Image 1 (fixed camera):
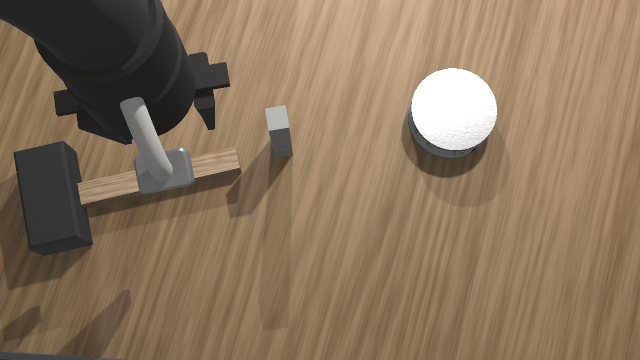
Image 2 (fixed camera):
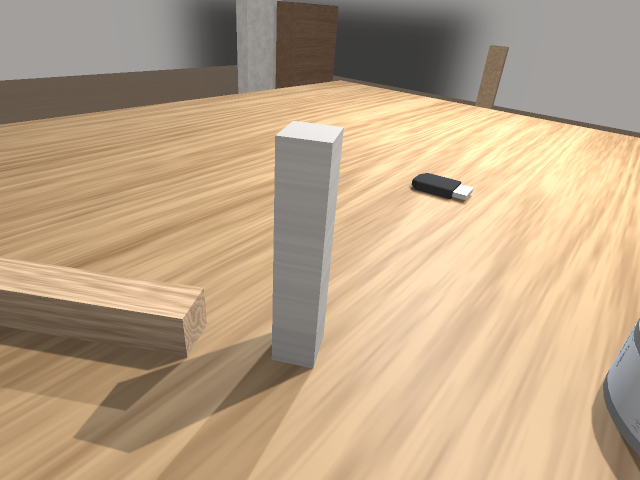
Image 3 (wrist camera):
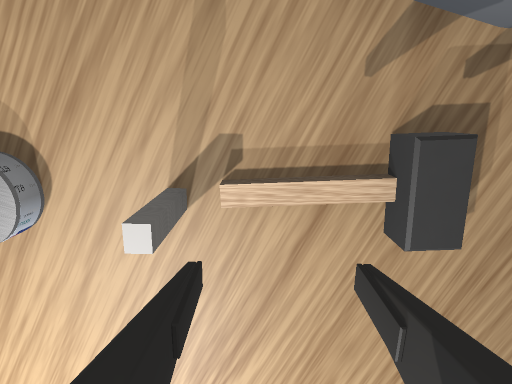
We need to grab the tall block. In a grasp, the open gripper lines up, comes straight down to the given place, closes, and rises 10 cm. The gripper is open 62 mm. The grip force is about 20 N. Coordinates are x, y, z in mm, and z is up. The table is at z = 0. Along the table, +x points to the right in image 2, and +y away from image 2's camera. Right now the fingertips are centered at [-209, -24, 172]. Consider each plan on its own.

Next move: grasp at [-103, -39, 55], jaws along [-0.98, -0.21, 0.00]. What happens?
A finger catches its edge, and pushes it aside.

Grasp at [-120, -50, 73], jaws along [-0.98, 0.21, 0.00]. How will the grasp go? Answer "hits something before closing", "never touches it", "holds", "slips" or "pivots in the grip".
never touches it

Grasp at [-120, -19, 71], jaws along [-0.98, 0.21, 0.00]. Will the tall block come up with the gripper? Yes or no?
Yes

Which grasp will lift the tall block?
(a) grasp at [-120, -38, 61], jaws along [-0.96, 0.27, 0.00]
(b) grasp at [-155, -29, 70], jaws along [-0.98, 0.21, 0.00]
(a)

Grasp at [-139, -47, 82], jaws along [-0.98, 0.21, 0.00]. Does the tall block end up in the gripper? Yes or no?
No

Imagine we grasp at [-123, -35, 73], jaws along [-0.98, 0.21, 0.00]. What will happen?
It's held firmly, and lifts cleanly.

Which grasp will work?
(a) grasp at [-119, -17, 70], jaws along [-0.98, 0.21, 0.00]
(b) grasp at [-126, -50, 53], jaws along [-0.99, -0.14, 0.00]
(a)

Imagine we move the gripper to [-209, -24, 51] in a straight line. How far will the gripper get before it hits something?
All the way

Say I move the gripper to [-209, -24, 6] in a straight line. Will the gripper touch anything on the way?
Yes.

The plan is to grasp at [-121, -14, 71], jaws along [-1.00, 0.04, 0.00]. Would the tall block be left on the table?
No

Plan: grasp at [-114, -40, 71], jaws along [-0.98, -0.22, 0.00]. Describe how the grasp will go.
A finger catches its edge, and pushes it aside.

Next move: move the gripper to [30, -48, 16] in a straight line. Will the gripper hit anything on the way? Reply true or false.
true

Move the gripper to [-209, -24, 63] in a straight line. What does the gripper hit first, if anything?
Nothing
